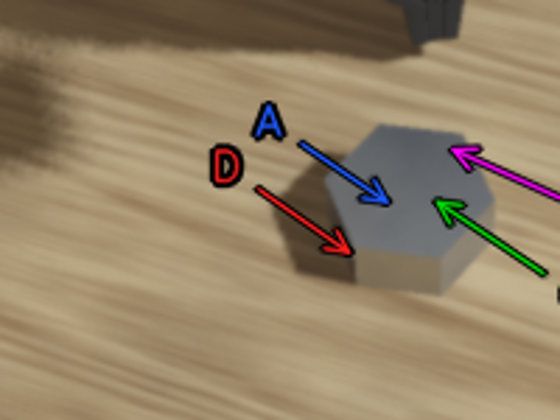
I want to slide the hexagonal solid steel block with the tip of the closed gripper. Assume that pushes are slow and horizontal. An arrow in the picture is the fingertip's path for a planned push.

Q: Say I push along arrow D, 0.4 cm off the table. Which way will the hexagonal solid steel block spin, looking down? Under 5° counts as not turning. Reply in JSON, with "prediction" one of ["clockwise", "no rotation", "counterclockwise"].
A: {"prediction": "counterclockwise"}
